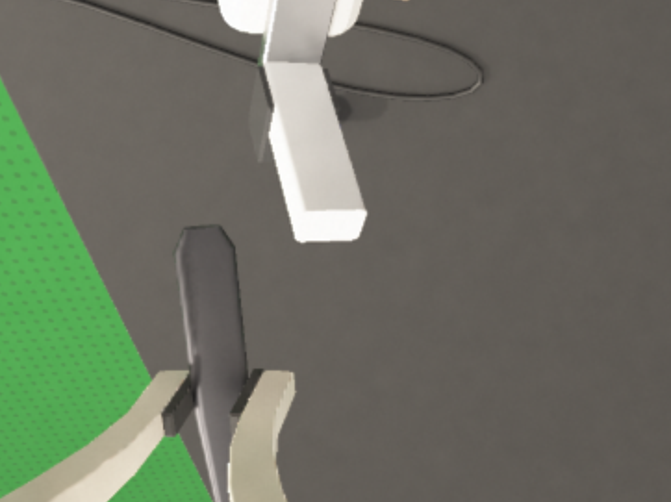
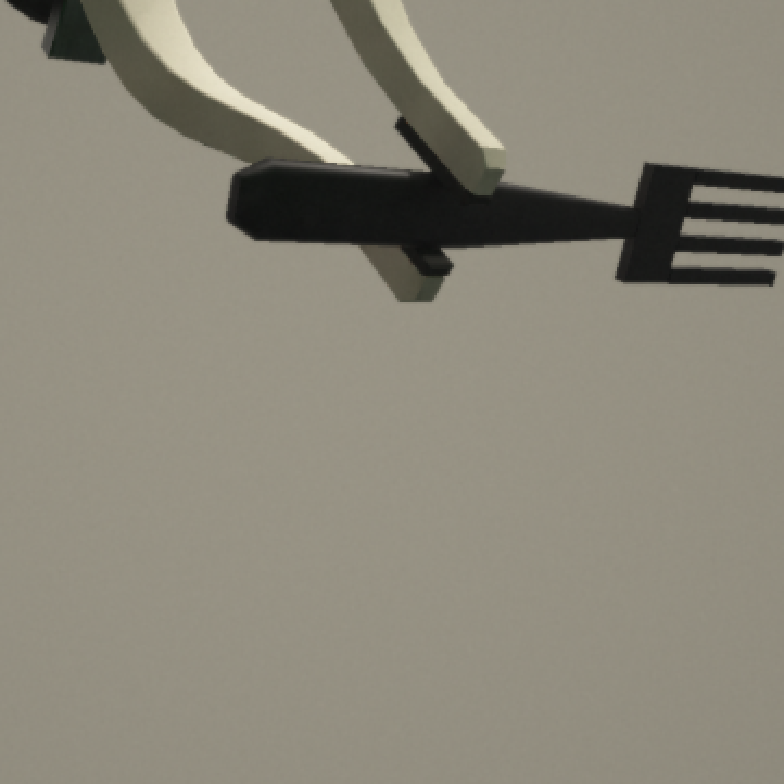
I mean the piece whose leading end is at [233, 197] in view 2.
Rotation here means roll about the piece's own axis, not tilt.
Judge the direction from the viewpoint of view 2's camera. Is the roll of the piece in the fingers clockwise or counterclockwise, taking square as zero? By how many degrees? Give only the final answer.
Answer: 22° counterclockwise
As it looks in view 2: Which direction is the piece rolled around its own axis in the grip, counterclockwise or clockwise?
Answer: Counterclockwise
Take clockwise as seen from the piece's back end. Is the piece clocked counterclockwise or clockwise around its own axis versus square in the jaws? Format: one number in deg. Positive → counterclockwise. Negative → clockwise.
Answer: -22
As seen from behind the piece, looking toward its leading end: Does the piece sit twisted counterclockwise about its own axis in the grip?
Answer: No
